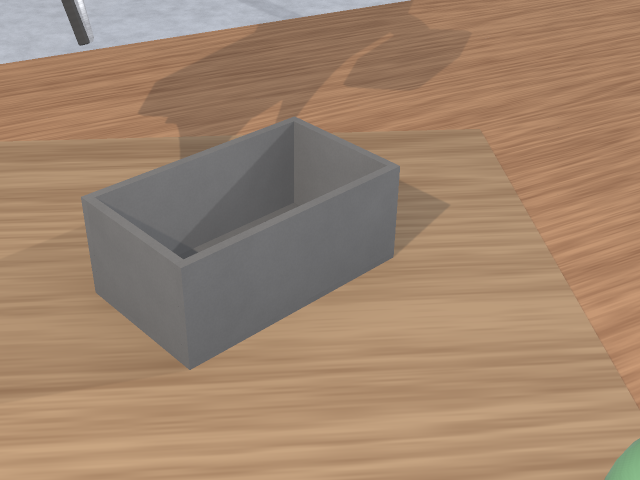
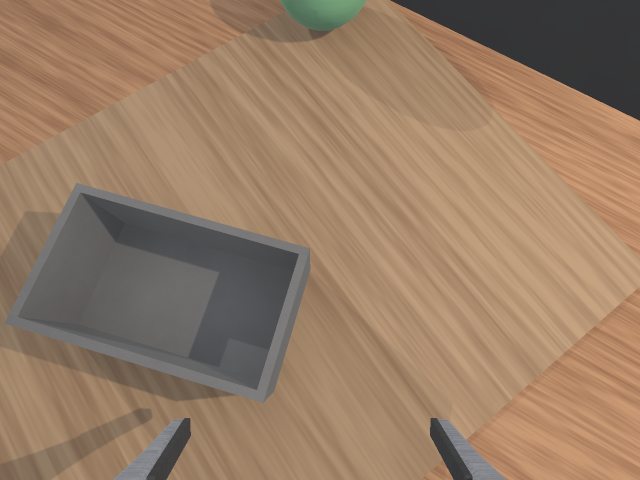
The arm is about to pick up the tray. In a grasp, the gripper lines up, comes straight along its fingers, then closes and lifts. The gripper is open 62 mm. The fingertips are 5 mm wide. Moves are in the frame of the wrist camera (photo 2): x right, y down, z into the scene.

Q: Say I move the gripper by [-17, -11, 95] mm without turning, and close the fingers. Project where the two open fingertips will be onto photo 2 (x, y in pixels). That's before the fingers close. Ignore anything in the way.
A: [219, 314] and [342, 314]

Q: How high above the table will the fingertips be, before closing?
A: 20 mm

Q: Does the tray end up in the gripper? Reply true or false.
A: true
